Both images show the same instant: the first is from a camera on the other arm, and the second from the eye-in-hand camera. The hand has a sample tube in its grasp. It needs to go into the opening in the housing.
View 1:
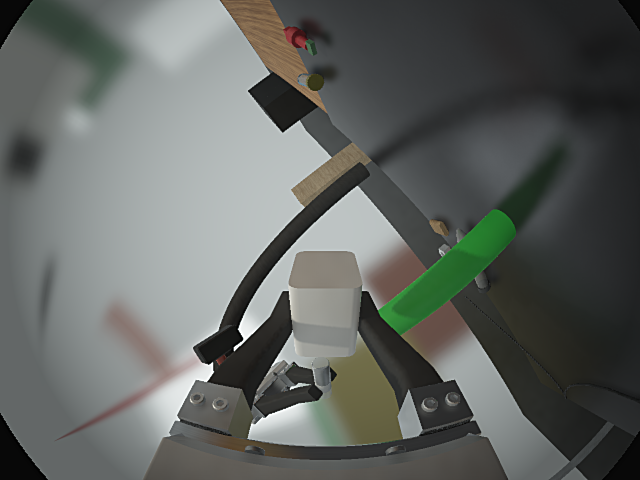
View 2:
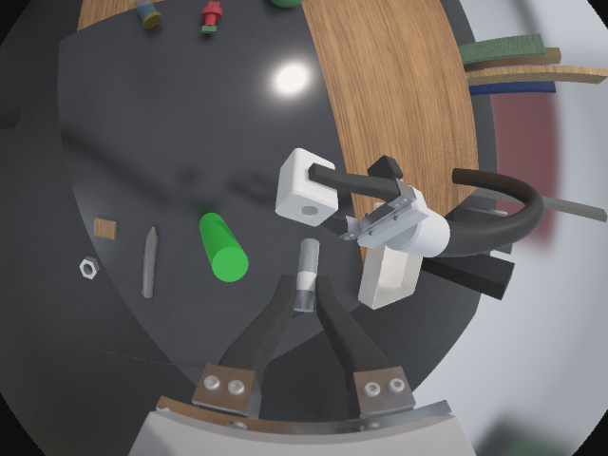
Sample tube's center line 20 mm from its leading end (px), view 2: [307, 270]
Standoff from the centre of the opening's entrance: 25 mm
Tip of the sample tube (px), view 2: [310, 242]

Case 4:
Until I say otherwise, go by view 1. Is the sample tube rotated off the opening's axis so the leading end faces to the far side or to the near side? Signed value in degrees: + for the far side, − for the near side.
-4.4
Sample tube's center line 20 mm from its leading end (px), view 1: [322, 377]
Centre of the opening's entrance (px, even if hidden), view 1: [322, 336]

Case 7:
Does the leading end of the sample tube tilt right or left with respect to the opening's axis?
Left
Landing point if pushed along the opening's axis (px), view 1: [319, 336]
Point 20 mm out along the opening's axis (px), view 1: [322, 357]
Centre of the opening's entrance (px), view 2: [309, 211]
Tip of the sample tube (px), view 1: [320, 363]
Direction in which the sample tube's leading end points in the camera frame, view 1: [-0.05, -0.92, -0.39]
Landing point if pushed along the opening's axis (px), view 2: [311, 210]

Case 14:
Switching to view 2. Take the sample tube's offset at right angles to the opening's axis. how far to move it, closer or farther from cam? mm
farther, 1 mm

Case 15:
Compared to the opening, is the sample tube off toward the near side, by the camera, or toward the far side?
Toward the near side, 1 mm.

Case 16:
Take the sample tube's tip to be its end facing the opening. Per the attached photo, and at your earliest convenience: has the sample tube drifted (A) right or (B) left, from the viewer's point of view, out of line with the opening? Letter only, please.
A

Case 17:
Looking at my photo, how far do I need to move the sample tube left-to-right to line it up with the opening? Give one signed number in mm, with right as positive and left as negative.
-1 mm
